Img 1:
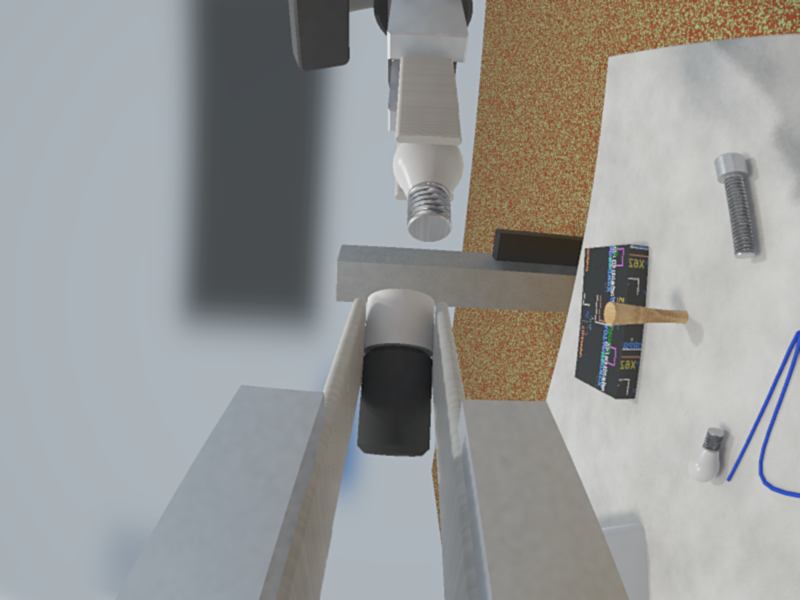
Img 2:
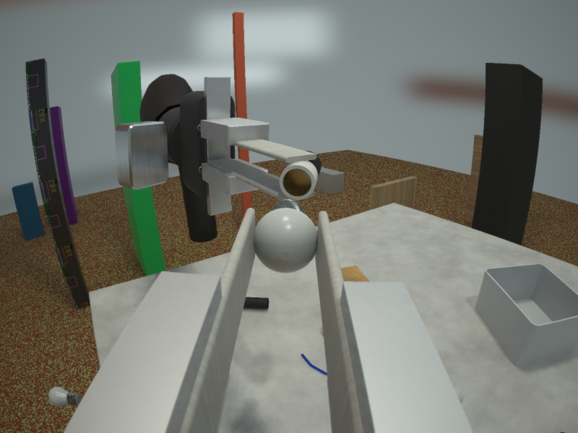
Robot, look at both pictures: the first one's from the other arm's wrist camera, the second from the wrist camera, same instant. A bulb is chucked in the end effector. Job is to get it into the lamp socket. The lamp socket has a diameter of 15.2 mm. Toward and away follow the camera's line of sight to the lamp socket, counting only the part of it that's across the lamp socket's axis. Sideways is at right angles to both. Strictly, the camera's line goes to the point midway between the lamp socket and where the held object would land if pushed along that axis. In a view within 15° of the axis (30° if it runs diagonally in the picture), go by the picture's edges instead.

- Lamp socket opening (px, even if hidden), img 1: (401, 302)
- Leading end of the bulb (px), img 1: (429, 229)
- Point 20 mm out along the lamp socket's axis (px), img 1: (404, 241)
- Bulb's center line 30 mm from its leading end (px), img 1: (428, 164)
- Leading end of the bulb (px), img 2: (287, 212)
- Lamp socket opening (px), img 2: (297, 182)
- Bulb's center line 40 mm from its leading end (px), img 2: (284, 253)
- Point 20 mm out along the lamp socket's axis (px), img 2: (290, 194)
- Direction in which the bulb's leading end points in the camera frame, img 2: [0.02, -0.37, 0.93]
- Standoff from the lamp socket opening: 24.4 mm
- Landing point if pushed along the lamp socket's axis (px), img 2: (295, 196)
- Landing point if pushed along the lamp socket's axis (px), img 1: (427, 303)

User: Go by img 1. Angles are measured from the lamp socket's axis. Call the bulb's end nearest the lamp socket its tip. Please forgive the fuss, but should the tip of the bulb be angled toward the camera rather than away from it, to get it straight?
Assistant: No

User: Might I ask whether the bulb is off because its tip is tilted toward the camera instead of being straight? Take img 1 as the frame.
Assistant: Yes

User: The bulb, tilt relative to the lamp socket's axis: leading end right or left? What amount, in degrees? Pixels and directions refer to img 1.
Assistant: Right, 1.2°

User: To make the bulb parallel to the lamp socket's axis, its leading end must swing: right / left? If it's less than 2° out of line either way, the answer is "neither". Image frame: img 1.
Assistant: neither

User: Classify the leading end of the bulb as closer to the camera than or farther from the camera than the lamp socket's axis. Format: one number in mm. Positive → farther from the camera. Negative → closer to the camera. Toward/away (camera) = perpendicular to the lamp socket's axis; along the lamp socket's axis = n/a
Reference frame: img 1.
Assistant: -0.3

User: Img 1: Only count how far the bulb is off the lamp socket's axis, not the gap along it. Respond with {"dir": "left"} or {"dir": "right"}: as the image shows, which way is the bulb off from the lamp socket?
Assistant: {"dir": "right"}
